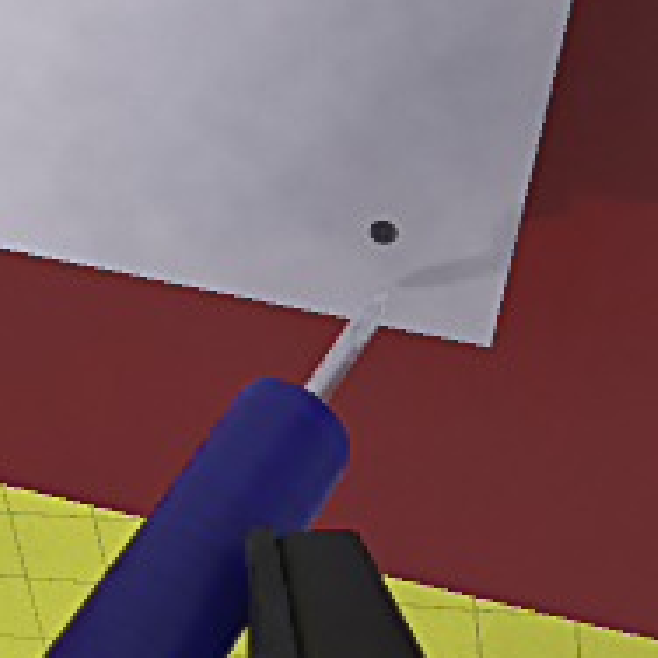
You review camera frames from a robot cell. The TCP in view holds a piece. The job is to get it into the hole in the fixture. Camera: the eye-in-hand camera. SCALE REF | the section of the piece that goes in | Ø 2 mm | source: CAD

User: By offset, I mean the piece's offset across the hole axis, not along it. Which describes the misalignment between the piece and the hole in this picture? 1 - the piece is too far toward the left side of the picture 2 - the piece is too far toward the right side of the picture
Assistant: 2
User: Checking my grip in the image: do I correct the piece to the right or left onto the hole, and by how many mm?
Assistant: Left, 0.7 mm
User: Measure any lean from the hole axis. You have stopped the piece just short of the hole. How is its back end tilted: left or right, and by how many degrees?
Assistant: Left, 17°
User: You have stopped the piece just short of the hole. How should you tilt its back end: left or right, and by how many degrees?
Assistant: Right, 17°
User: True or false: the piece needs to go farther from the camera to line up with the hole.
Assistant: False
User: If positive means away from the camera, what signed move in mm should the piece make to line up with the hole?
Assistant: -5.4 mm
